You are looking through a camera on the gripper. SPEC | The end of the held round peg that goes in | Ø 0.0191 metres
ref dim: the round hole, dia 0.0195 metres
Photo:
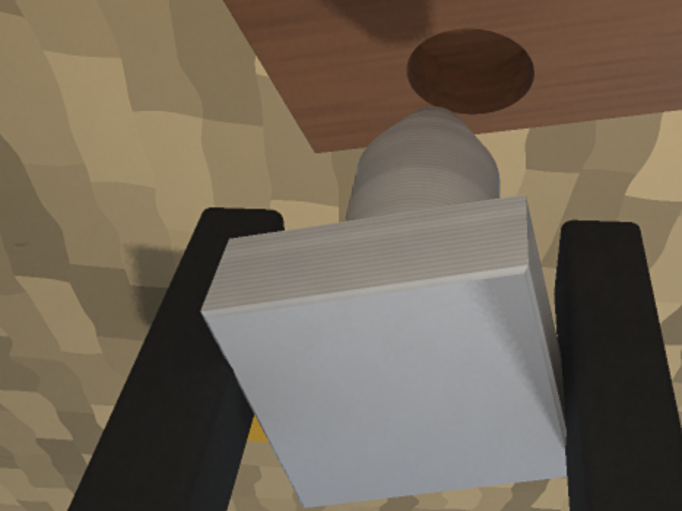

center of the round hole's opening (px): (470, 73)
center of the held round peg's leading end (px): (433, 134)
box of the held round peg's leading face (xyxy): [401, 106, 466, 161]
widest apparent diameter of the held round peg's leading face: 66 px
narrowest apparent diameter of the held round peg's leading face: 54 px
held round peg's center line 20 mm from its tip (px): (423, 223)
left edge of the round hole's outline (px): (406, 70)
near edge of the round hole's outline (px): (473, 28)
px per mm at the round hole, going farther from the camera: 4.4
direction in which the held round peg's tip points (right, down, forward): [-0.01, -0.55, 0.84]
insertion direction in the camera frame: [0.00, -0.78, 0.62]
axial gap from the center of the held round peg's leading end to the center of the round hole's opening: 11.7 mm
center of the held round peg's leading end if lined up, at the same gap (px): (468, 134)
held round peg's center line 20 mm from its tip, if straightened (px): (426, 255)
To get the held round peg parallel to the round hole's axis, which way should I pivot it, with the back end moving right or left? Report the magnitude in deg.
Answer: 1° right
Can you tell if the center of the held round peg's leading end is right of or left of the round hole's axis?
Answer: left
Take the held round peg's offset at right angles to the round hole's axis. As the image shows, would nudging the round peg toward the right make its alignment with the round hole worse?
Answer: No
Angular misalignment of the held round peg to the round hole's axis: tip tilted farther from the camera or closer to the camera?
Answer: farther
